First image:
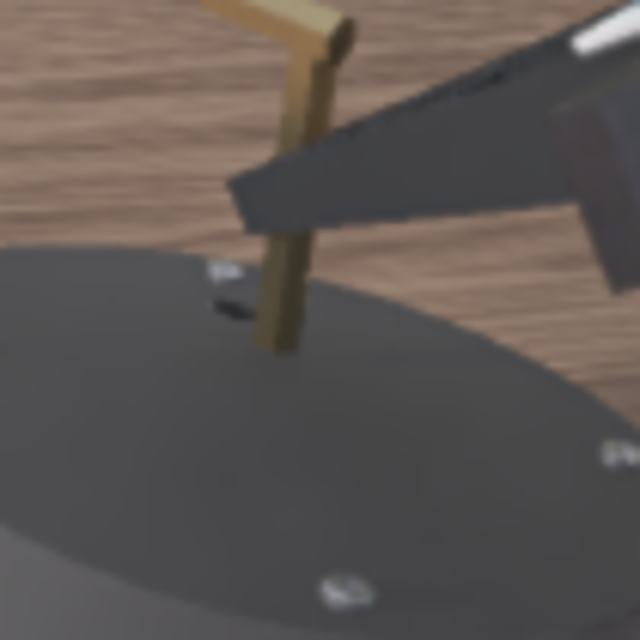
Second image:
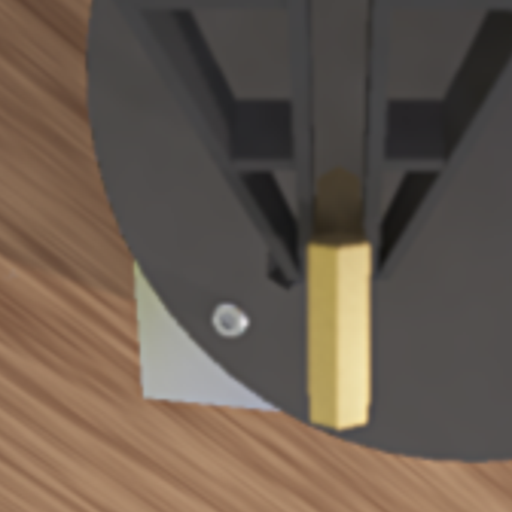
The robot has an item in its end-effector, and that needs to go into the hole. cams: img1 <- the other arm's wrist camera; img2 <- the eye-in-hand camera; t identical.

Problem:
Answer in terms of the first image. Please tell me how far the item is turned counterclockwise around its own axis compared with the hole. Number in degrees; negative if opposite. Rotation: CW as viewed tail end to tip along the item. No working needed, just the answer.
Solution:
-0.1
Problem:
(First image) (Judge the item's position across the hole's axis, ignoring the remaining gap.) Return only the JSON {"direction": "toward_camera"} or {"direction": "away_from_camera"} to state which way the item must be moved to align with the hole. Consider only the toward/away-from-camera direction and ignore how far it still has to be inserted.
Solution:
{"direction": "away_from_camera"}
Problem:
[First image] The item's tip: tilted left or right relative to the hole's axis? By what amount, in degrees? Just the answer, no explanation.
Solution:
5.9 degrees right
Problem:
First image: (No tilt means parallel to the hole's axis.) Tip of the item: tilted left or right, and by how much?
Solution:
Right by 5.9°
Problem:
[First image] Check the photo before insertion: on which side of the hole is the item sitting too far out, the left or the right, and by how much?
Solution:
The right, 6 mm
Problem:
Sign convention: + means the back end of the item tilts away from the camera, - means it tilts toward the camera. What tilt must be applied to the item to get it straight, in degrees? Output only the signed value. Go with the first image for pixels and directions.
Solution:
+12.5
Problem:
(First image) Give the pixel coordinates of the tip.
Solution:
x=276, y=342
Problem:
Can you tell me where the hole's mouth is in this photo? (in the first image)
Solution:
x=235, y=310
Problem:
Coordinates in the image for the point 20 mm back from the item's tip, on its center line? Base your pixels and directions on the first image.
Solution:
x=295, y=203
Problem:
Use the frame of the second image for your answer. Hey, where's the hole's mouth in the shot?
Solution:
x=286, y=266
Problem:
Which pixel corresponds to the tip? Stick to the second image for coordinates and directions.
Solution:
x=338, y=188
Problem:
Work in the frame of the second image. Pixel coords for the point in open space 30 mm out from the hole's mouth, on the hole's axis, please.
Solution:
x=213, y=338
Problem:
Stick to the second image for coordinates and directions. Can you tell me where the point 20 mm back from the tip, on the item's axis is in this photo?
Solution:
x=338, y=221
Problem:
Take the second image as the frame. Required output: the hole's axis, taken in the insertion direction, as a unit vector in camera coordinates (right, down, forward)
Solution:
[0.24, -0.33, 0.91]
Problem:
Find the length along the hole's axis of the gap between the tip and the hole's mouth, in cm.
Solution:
0.2
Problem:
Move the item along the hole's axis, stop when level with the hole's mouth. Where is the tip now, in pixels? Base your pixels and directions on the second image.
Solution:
x=342, y=185
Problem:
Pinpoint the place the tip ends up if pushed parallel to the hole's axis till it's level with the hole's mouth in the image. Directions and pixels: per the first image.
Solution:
x=272, y=357
